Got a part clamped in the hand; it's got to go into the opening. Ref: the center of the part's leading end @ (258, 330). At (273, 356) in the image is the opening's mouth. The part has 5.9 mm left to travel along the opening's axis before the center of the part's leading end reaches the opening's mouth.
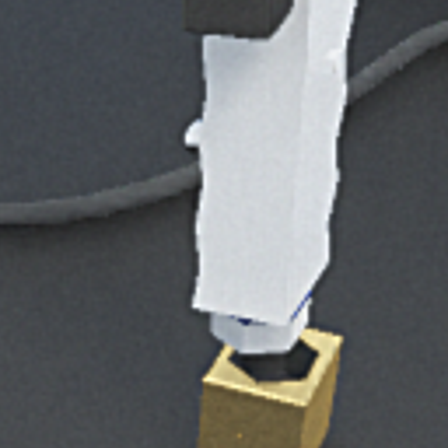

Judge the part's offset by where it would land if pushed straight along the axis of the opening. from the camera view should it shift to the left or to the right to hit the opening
to the right
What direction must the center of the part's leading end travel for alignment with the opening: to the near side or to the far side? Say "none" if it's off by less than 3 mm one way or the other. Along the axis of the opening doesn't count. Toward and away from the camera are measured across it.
none
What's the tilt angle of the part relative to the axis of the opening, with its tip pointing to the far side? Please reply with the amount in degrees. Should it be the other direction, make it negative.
-4
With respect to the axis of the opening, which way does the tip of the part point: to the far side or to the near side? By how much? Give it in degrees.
4° to the near side
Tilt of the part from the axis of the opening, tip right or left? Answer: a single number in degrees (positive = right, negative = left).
2
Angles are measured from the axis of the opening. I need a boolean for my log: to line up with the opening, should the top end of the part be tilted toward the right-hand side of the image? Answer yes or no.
yes
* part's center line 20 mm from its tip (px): (268, 200)
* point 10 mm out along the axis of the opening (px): (281, 298)
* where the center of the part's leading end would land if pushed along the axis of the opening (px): (255, 364)
